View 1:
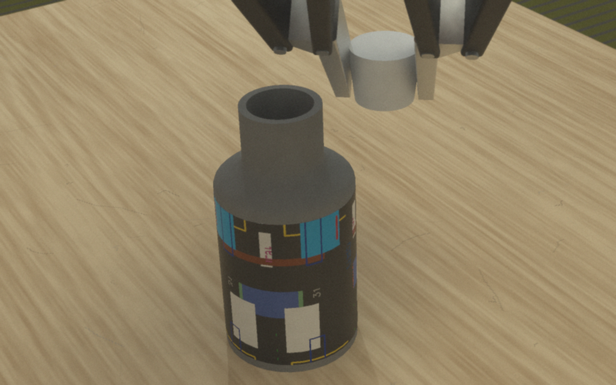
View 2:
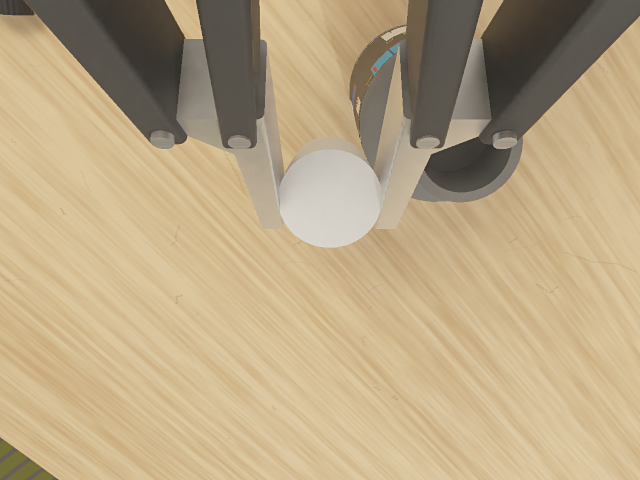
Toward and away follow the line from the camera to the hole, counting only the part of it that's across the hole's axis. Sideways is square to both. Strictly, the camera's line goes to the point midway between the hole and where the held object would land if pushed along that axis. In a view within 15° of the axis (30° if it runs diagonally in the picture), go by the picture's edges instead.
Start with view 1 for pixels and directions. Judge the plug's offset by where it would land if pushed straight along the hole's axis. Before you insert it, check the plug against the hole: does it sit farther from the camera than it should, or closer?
Farther
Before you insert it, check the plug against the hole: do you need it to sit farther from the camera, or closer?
Closer
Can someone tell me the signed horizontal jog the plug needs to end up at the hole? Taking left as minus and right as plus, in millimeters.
-41.2 mm
